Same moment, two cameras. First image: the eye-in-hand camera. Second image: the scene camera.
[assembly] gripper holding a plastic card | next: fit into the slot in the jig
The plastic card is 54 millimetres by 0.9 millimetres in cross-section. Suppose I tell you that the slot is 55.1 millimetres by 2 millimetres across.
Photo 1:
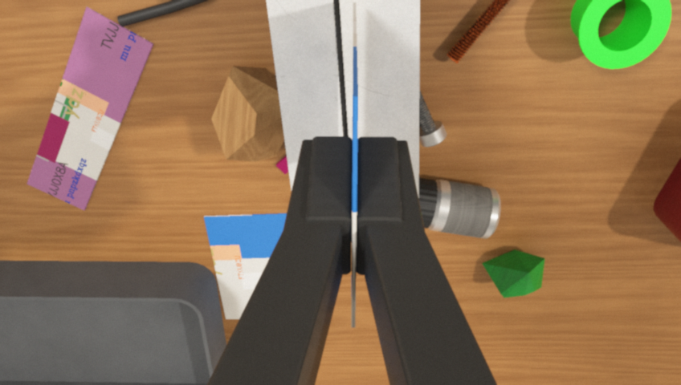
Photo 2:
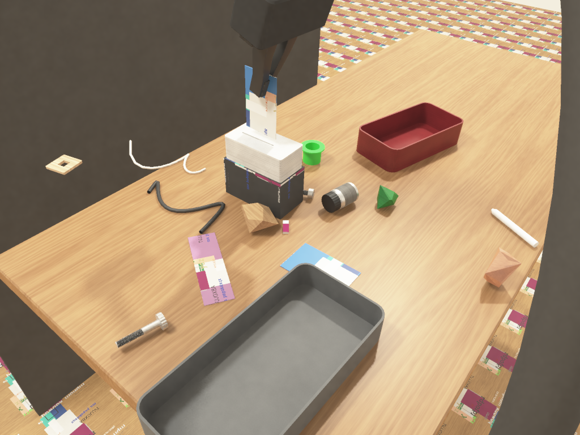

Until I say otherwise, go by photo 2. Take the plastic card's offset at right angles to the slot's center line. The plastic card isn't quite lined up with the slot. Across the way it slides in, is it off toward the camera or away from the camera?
away
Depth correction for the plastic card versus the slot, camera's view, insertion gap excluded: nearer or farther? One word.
nearer
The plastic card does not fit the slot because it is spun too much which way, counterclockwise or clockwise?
clockwise
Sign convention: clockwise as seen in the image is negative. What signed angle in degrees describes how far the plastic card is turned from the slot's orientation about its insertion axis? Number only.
-4
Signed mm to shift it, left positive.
4.6 mm
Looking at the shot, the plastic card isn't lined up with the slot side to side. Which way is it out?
Right
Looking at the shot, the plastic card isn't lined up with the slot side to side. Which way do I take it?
Left
